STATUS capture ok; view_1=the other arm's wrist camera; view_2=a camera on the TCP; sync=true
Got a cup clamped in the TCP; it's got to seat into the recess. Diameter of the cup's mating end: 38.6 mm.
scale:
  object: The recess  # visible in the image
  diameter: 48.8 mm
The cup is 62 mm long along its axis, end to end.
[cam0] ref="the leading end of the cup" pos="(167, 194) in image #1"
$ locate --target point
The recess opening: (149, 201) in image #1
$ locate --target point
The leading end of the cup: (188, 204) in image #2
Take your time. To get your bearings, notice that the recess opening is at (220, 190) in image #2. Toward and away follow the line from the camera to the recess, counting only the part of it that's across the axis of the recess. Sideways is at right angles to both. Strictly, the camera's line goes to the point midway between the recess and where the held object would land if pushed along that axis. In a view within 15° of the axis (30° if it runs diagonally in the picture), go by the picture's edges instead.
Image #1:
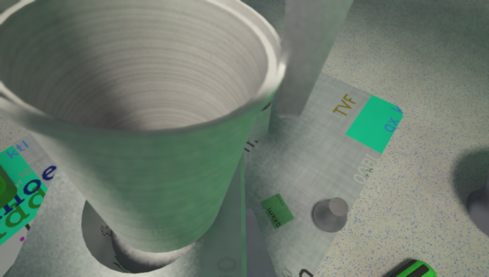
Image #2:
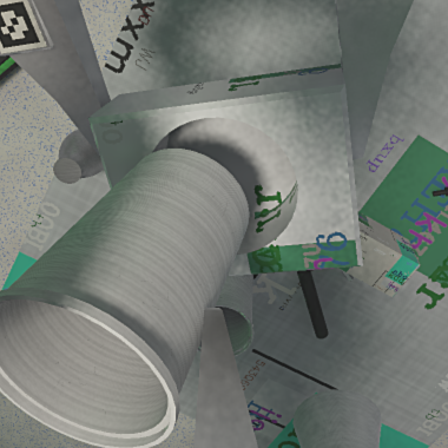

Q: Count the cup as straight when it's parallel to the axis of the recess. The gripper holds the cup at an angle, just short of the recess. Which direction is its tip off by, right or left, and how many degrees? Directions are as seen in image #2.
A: Right, 6 degrees

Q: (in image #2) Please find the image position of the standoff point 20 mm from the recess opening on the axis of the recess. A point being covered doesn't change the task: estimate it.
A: (208, 223)

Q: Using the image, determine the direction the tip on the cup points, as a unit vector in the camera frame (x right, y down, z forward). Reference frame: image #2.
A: [0.26, -0.50, 0.83]

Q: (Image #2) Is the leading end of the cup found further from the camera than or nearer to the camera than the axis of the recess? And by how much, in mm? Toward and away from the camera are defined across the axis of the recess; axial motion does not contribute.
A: further, 4.3 mm

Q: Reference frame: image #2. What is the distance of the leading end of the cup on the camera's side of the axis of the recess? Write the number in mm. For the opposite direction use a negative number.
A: -4.3

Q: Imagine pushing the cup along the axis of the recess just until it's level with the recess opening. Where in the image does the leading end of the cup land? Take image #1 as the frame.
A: (172, 201)

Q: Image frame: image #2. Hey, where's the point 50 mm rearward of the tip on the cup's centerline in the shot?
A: (100, 333)

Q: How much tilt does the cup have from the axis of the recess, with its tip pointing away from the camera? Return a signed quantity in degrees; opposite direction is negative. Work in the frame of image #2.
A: -10

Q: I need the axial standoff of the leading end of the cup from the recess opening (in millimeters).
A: 8.0 mm

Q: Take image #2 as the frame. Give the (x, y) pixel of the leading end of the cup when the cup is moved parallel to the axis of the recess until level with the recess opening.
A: (194, 192)

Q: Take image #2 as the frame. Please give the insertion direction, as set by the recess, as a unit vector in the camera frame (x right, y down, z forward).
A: [0.10, -0.41, 0.91]

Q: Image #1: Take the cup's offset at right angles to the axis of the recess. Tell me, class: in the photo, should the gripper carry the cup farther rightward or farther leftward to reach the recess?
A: It should carry it farther leftward.

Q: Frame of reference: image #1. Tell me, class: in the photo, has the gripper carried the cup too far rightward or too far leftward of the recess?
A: It has carried it too far rightward.
